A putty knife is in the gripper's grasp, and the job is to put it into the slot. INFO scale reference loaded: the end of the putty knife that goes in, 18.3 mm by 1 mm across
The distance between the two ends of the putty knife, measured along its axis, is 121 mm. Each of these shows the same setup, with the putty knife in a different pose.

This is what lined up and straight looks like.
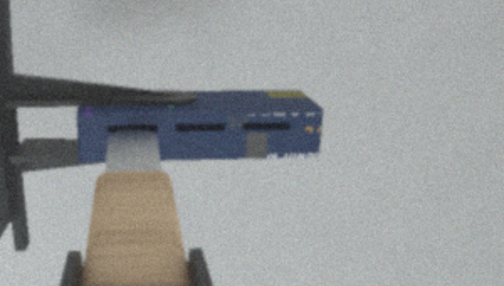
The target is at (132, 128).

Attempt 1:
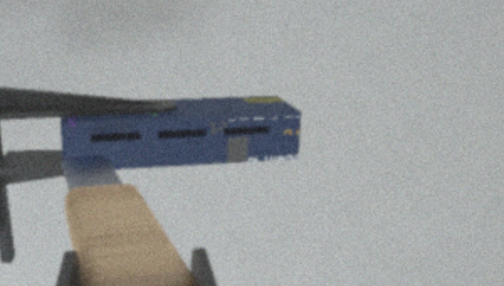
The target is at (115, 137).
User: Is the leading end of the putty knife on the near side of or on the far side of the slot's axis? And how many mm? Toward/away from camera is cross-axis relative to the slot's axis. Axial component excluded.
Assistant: Far side, 5.6 mm
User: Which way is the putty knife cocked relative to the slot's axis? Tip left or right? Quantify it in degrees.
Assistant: Left, 7°
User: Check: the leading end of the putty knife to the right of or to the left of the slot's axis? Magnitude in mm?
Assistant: Left, 13.6 mm
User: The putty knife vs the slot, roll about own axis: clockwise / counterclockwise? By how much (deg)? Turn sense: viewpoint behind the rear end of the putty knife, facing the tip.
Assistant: Clockwise, 1°
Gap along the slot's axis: 7.1 mm
